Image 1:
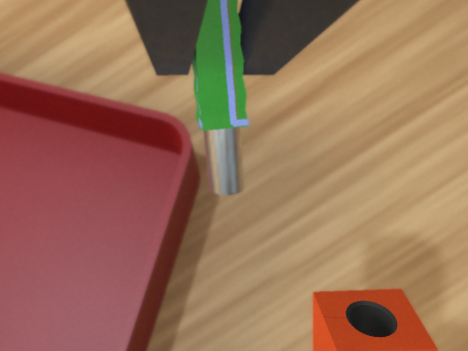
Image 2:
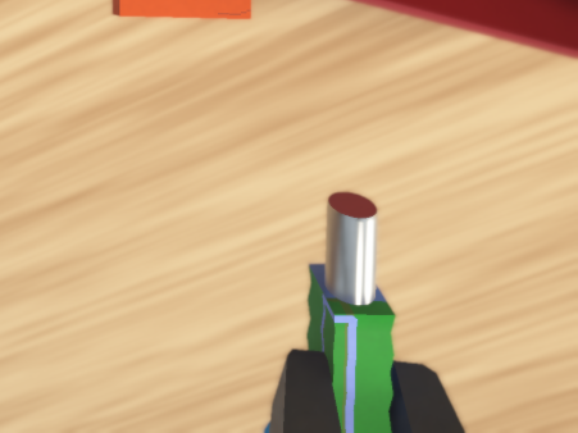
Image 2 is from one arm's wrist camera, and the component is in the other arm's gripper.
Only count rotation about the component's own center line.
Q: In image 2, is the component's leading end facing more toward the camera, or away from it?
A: Toward
